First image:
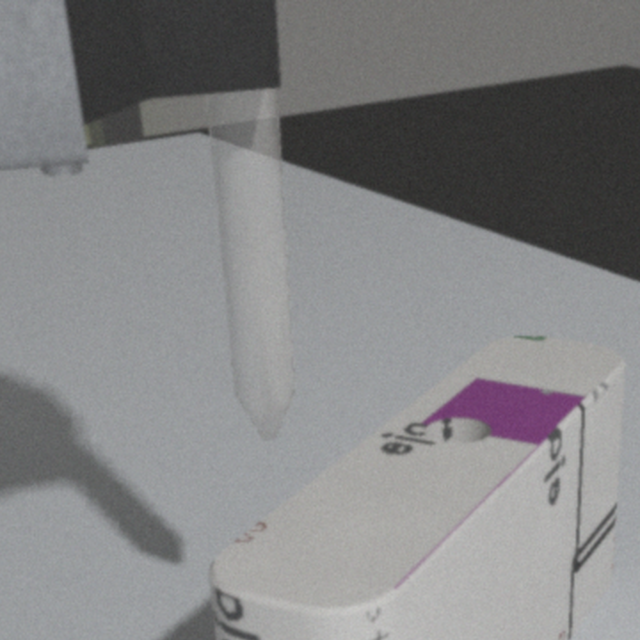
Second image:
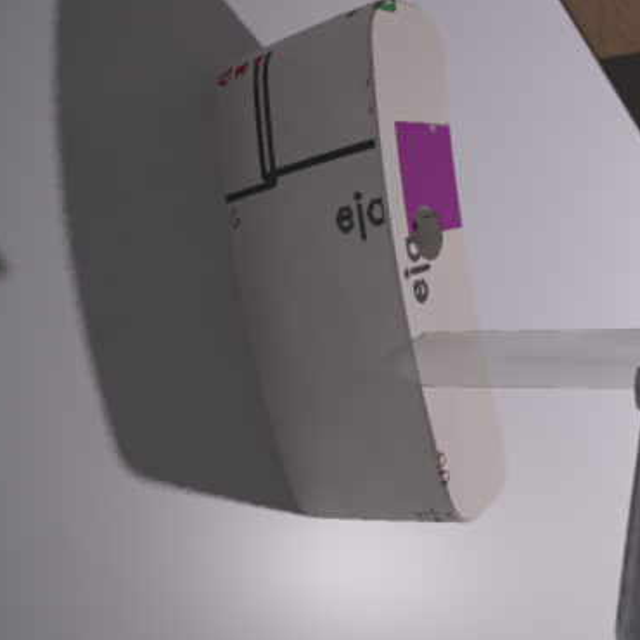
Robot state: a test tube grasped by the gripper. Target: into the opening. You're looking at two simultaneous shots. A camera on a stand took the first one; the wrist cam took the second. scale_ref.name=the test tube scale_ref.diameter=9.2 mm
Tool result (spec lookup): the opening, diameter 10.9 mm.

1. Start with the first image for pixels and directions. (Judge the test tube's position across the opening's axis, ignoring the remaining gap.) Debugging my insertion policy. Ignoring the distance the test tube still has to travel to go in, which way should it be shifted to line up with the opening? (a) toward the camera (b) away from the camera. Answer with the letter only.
b
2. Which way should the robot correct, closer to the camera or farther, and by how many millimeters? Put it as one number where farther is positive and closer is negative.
+5.6 mm
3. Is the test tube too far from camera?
No
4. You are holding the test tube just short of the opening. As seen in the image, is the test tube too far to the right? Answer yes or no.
No
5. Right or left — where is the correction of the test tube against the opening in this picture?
Right
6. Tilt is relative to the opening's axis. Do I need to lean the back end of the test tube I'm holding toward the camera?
No.
